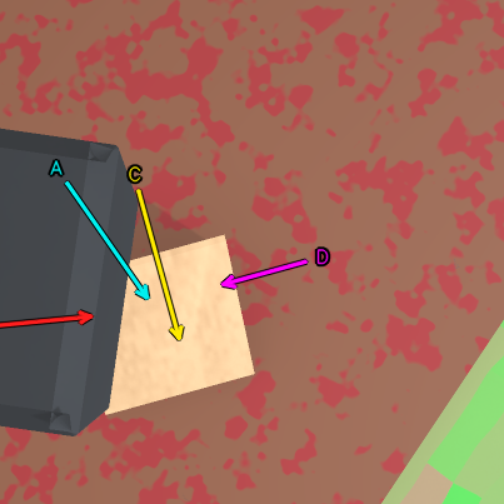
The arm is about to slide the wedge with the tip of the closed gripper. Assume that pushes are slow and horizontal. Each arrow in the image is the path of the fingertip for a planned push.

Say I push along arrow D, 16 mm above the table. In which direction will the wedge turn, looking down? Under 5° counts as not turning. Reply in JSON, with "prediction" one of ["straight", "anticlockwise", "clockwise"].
{"prediction": "straight"}
